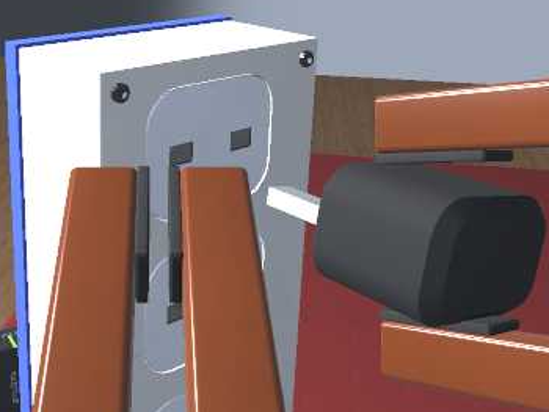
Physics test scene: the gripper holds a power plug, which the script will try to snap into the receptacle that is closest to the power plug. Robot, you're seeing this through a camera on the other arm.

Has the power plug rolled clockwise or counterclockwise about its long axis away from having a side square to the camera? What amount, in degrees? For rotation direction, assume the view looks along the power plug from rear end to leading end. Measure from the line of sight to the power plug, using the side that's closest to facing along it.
15° counterclockwise
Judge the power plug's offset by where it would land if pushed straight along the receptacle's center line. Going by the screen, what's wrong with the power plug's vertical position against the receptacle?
It's low
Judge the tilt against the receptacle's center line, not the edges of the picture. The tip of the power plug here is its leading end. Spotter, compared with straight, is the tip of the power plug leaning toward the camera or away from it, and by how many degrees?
Away from the camera, 4°
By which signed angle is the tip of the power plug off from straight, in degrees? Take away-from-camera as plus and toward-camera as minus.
+4°
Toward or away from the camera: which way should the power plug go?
Away from the camera
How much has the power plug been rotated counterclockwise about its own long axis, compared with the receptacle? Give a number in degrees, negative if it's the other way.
-11
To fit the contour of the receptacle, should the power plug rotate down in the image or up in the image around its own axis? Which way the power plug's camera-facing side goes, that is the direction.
Down
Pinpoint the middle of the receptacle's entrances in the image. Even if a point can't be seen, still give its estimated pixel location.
[211, 146]
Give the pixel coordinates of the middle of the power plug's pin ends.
[310, 193]
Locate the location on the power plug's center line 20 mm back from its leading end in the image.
[377, 219]
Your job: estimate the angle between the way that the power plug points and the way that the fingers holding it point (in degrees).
15
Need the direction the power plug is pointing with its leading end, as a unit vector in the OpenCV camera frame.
[-0.58, -0.22, 0.78]
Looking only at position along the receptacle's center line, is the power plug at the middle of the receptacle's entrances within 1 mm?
No
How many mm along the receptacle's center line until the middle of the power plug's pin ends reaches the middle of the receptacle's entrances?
40 mm
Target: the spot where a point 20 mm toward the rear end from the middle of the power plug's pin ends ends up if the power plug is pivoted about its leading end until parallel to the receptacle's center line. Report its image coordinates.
[381, 220]
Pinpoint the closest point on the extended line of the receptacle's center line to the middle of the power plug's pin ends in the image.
[325, 187]
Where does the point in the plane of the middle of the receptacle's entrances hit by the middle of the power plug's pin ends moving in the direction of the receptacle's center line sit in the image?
[196, 151]
